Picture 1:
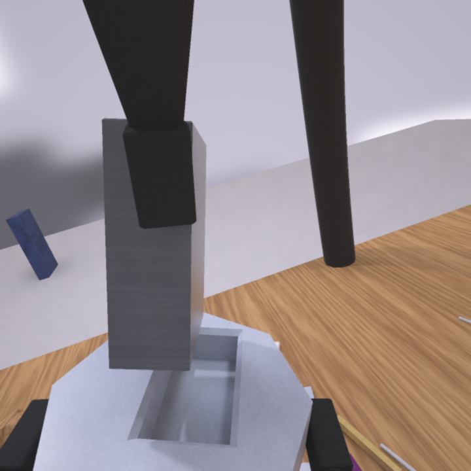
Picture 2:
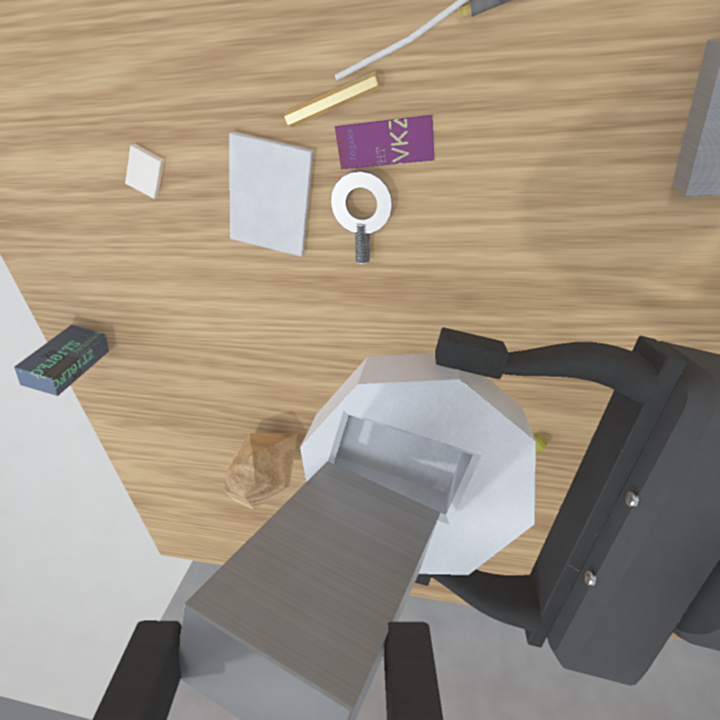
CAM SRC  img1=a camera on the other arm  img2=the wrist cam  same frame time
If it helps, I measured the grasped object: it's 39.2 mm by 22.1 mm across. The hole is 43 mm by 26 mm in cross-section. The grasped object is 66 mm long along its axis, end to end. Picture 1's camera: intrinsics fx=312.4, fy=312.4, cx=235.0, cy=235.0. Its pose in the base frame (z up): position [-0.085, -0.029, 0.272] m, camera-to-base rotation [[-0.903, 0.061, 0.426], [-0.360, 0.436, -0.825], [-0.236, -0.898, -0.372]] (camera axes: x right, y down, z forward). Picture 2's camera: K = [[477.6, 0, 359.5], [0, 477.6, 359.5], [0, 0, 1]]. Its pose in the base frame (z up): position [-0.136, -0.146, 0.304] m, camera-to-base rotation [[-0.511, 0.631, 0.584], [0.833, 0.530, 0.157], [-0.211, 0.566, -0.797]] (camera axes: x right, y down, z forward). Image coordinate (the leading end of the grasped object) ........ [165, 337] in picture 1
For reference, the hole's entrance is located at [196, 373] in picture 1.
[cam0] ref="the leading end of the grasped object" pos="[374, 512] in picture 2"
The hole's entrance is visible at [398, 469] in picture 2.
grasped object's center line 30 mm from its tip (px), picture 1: [164, 249]
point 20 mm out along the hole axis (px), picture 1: [194, 326]
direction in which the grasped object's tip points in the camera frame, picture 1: [-0.03, 0.99, 0.14]
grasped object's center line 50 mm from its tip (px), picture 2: [295, 630]
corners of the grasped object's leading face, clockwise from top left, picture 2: [328, 462], [439, 512], [420, 564], [316, 512]
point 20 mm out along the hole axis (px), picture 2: [393, 507]
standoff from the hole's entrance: 11.5 mm
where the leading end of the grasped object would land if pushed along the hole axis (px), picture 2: [378, 491]
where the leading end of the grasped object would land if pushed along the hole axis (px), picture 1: [167, 363]
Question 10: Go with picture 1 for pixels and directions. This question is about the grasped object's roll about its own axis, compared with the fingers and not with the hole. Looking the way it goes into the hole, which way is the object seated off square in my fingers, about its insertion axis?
Clockwise
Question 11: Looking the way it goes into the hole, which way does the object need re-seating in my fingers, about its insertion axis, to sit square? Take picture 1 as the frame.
Counterclockwise
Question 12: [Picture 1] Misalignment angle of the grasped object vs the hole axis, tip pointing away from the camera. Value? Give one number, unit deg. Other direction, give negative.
-15
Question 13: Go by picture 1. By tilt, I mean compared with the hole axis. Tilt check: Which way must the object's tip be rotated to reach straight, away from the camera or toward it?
The tip must be rotated 15° away from the camera.
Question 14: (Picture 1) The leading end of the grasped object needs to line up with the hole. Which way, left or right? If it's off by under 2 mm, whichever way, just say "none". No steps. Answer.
right
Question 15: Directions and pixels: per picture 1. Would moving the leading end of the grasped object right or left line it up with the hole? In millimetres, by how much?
right, 9.5 mm
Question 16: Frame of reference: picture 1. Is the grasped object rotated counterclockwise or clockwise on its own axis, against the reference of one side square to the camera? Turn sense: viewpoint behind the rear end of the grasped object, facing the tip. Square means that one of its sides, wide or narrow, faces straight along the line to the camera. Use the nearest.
clockwise
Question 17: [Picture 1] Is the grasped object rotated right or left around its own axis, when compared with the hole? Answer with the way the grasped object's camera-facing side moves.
right
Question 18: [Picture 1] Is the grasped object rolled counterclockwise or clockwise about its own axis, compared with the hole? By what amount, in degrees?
counterclockwise, 3°
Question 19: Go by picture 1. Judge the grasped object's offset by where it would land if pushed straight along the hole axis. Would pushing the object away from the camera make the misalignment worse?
Yes
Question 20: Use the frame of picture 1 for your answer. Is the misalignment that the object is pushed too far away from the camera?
Yes
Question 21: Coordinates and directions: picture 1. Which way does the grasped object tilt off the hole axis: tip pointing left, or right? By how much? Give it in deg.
left, 4°
